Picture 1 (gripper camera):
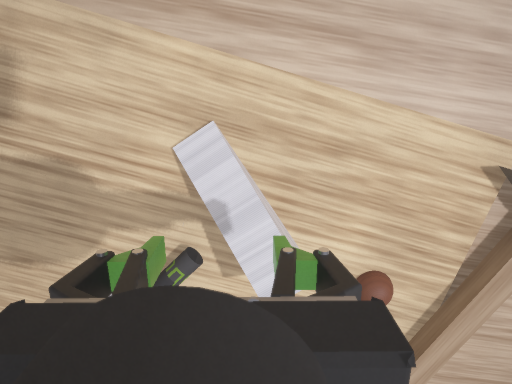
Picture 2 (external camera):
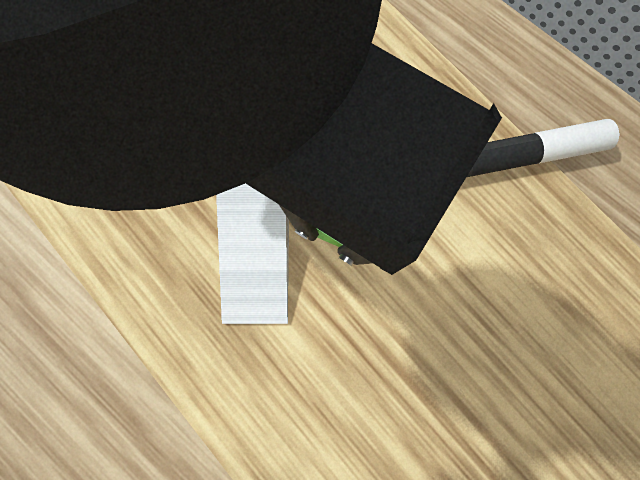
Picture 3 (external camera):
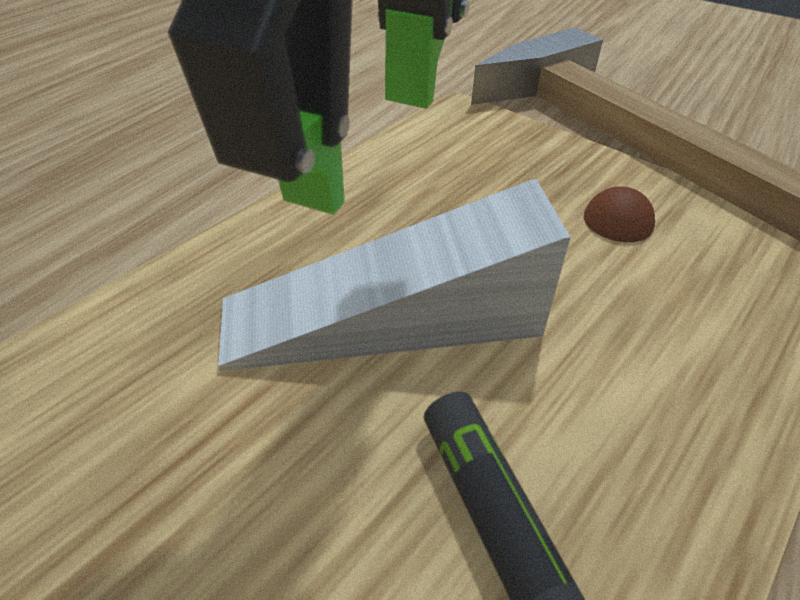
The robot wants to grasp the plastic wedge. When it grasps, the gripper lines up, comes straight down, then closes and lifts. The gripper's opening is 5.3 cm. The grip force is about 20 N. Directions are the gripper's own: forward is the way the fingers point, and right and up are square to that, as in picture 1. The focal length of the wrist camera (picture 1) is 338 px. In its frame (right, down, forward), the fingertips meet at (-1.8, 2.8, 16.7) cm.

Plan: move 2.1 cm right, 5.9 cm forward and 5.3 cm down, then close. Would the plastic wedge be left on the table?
Yes.

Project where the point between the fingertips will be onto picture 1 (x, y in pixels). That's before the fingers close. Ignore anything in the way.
(259, 279)

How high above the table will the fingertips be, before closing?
1.7 cm
